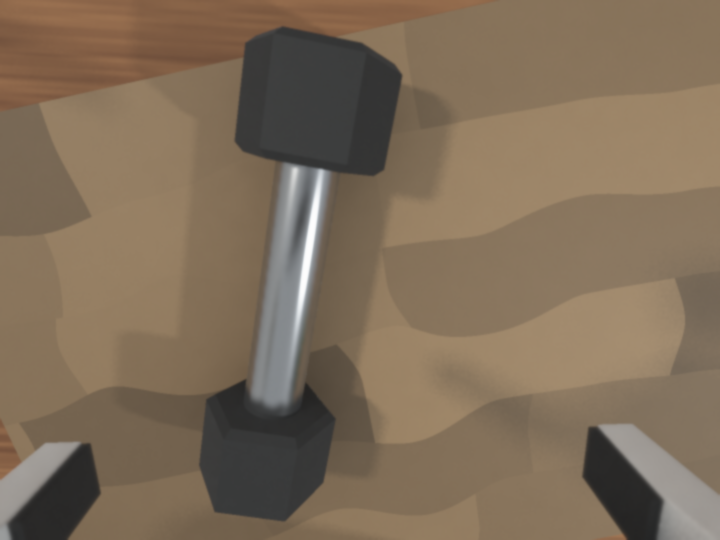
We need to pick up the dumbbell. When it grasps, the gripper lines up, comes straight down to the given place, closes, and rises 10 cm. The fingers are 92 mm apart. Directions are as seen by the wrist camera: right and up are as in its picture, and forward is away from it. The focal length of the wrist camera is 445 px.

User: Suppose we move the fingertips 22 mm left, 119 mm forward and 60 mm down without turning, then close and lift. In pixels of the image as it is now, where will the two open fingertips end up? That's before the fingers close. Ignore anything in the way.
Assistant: (203, 482) and (405, 475)

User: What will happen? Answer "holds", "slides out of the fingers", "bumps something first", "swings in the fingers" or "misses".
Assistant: slides out of the fingers
